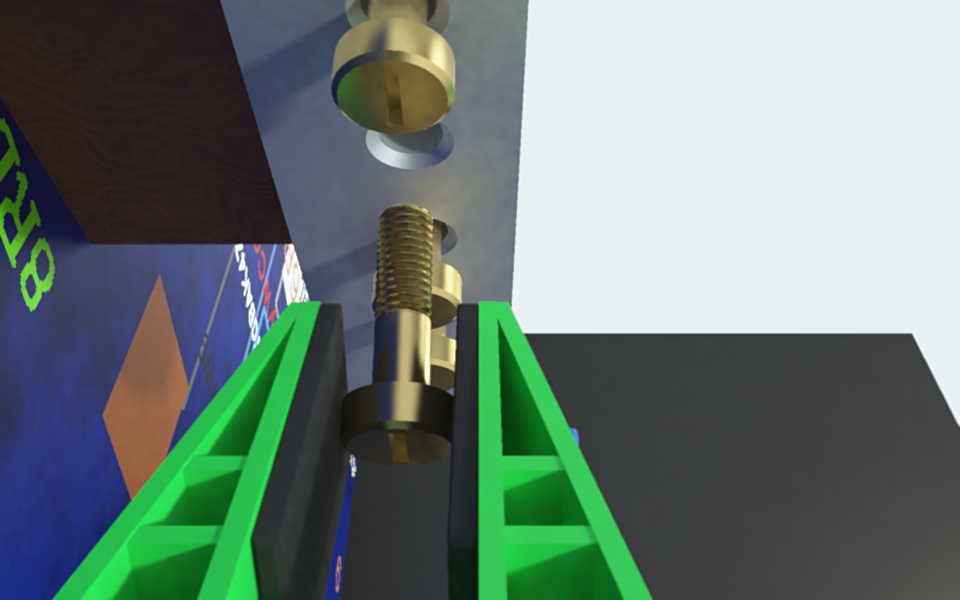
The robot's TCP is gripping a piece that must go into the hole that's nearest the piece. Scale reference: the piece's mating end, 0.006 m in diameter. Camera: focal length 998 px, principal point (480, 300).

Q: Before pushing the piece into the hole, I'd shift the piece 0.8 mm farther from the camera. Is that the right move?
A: Yes. It's already straight, so go ahead.
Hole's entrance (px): (410, 142)
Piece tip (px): (405, 217)
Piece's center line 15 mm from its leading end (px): (402, 341)
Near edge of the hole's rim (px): (411, 120)
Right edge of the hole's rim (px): (442, 144)
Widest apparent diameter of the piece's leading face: 53 px
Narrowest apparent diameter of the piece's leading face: 29 px
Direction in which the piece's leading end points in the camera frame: [-0.01, -0.88, 0.48]
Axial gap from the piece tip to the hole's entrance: 11.1 mm
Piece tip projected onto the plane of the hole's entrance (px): (409, 137)
